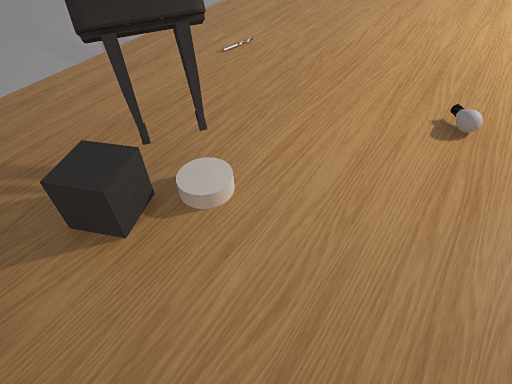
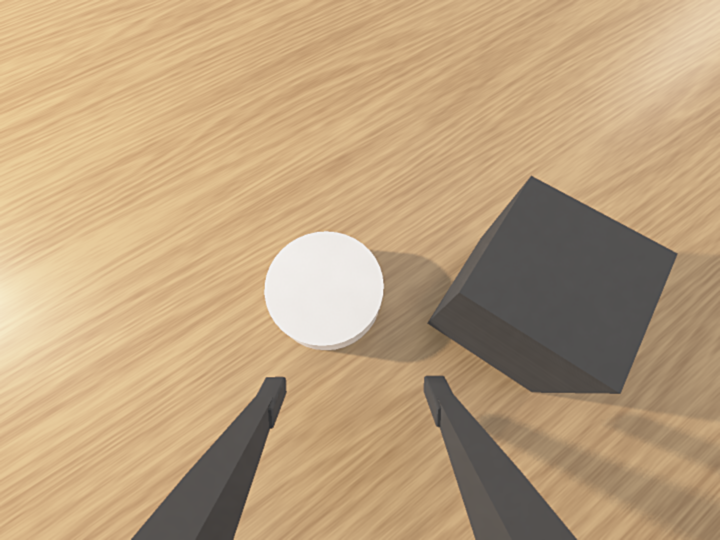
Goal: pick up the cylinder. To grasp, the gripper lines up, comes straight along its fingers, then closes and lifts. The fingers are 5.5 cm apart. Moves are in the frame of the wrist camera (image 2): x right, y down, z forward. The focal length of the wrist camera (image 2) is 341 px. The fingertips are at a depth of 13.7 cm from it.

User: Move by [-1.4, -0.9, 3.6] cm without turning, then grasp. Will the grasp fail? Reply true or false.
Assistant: true

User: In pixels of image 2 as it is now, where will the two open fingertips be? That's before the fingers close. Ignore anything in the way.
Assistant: [275, 343] and [383, 342]

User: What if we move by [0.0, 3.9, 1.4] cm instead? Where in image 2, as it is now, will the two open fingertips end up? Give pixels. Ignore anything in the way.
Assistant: [293, 463] and [417, 462]

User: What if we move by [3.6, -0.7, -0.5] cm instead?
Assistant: [377, 372] and [519, 371]

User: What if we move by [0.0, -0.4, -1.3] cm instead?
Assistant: [279, 386] and [429, 385]

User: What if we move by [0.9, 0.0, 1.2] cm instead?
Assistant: [313, 375] and [439, 374]
